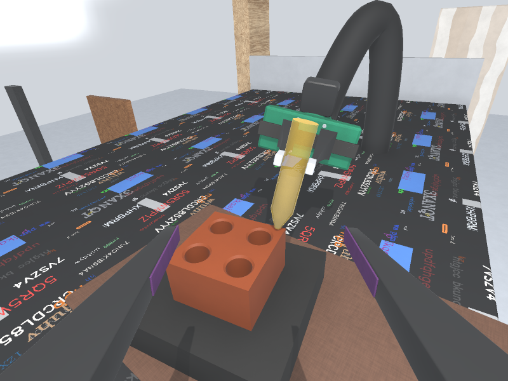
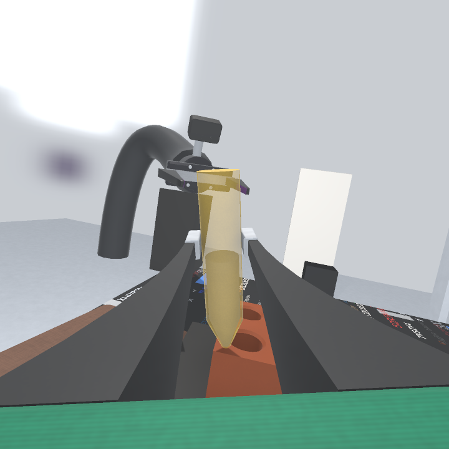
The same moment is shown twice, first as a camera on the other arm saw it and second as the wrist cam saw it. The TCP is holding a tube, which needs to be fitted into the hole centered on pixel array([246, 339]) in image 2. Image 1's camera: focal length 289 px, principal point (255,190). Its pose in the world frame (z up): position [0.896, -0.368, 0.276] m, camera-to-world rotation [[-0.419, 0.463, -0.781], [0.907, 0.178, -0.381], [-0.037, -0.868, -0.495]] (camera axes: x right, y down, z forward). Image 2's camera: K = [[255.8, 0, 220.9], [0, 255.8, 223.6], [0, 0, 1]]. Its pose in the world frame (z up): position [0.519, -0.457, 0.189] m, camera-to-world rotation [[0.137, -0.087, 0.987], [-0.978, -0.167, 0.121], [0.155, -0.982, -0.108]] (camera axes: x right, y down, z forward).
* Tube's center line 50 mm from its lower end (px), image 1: (289,183)
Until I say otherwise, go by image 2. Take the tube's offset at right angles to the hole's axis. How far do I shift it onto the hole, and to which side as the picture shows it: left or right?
12 mm to the right
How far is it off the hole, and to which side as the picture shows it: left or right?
12 mm to the left
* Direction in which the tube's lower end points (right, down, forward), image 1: [-0.19, 0.89, 0.41]
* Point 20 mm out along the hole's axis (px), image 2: (250,312)
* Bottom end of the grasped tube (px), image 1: (277,227)
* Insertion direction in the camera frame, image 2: [-0.15, 0.98, 0.11]
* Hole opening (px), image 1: (259,236)
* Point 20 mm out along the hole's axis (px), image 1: (258,219)
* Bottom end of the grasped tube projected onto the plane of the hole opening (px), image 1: (277,229)
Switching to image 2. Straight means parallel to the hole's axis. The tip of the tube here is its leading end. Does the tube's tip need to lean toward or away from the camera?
It needs to lean toward the camera.
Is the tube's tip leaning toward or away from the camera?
It's leaning away from the camera.
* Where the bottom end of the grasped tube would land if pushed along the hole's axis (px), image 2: (225,348)
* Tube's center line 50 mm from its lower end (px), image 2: (222,273)
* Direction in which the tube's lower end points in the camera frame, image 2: [0.04, 0.96, 0.26]
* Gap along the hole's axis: 2 mm
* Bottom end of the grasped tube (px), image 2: (225,345)
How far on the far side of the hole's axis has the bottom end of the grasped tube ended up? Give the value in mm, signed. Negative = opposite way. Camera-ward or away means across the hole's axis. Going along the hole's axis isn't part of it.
-16
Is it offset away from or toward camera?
Toward
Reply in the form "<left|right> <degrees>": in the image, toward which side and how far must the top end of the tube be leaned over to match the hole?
right 10
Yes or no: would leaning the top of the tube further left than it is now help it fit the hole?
no
